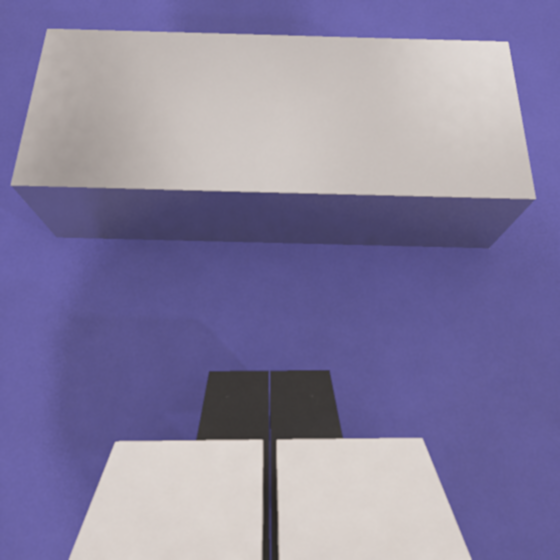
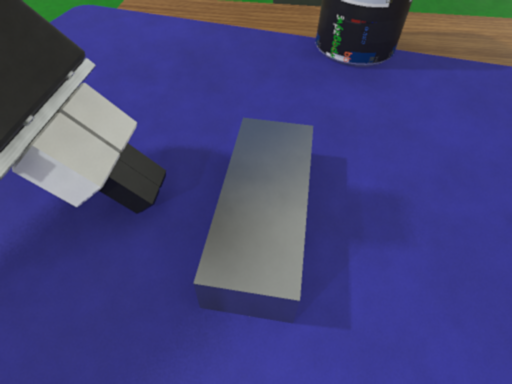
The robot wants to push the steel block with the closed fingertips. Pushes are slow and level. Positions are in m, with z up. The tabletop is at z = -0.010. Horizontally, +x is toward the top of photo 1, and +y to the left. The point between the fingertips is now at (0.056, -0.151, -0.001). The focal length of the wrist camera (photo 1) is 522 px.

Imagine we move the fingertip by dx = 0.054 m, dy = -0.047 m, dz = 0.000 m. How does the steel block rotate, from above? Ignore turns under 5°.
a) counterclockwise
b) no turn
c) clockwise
a

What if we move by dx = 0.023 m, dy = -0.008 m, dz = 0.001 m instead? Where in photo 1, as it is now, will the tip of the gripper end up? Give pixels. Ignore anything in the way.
(304, 292)

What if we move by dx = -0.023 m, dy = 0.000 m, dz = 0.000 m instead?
(268, 512)

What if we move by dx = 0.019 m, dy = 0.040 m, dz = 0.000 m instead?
(92, 309)
